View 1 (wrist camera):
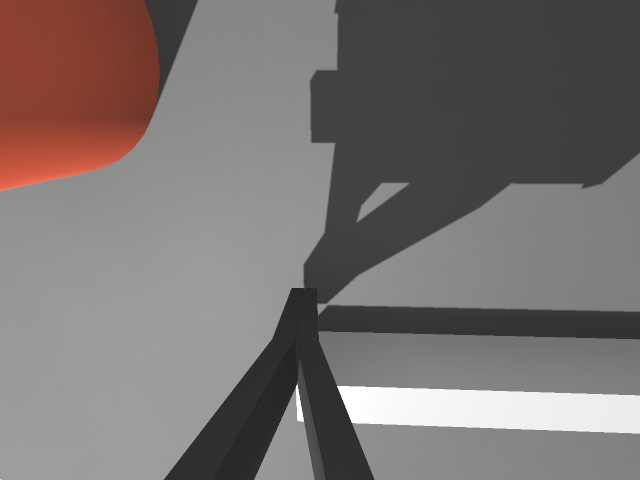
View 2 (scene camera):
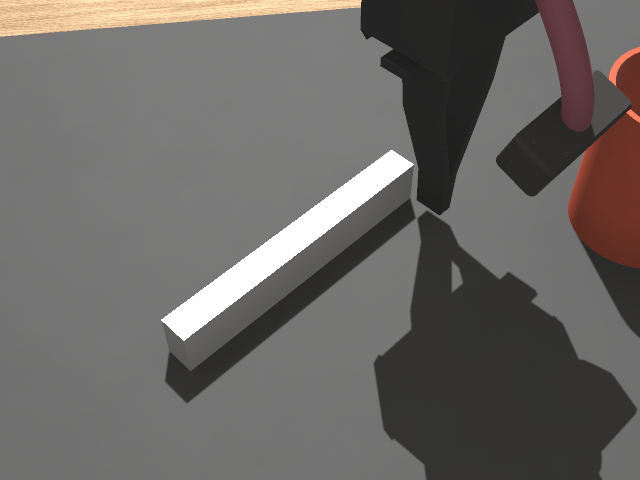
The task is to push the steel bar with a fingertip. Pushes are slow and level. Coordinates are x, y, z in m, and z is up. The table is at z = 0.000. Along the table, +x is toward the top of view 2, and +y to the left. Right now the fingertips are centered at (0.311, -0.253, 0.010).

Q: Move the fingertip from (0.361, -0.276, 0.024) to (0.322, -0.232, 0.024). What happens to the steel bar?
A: It slides along with almost no turn.
